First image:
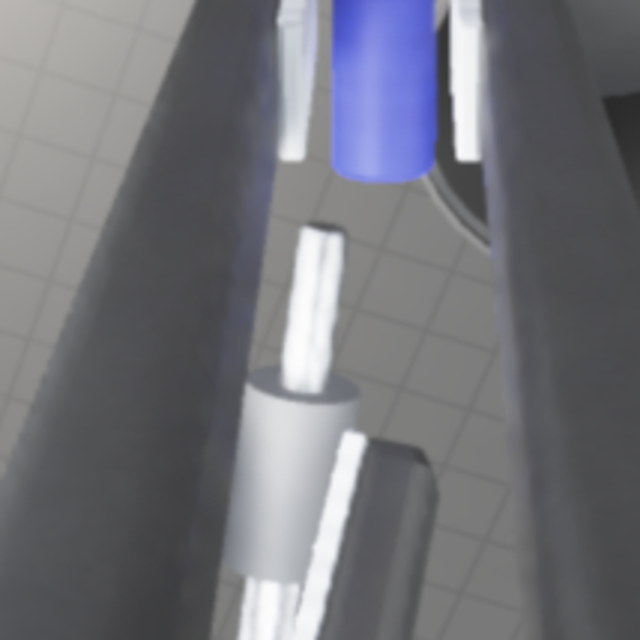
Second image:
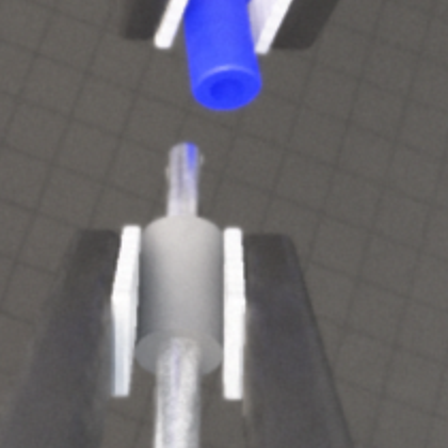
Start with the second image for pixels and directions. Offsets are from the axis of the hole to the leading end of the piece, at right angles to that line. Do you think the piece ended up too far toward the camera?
No
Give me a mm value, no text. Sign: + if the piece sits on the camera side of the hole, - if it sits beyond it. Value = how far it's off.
-3.0
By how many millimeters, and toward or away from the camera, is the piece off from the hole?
3.0 mm away from the camera.
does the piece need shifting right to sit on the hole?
yes
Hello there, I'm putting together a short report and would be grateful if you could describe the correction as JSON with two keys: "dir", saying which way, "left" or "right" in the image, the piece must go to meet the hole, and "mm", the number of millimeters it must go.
{"dir": "right", "mm": 6.3}
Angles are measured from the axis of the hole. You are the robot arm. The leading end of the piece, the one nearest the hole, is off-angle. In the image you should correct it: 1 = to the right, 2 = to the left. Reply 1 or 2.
2
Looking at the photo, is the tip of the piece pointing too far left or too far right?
It's pointing too far right.
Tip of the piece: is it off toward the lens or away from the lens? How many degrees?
Away from the lens, 5°
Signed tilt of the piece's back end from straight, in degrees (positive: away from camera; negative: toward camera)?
-5°
